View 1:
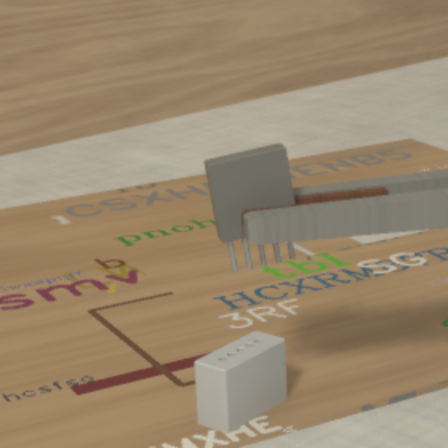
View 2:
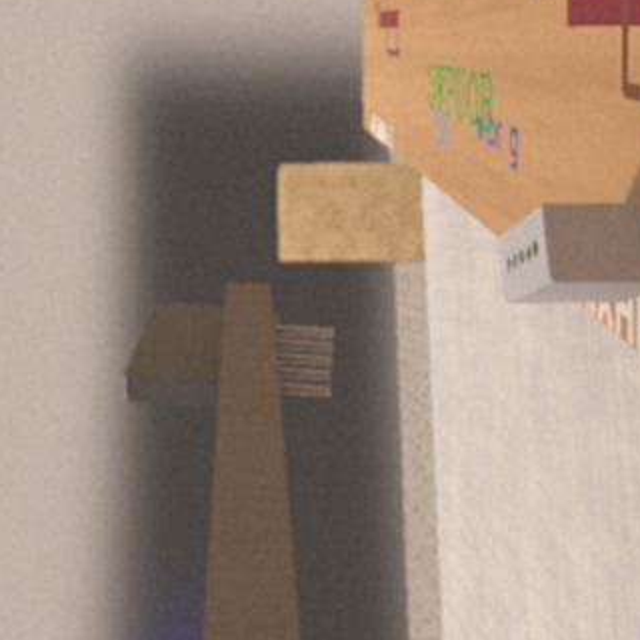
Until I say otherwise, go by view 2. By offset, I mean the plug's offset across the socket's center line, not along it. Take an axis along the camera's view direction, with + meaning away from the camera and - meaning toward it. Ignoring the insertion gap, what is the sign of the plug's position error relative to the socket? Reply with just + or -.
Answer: +
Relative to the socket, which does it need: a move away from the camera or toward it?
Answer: toward
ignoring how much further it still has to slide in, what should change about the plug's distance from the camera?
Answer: make it closer
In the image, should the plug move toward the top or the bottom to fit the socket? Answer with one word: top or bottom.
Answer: top
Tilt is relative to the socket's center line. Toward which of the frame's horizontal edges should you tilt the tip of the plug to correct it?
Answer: Toward the top edge
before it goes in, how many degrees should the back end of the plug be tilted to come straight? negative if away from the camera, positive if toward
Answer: +7°
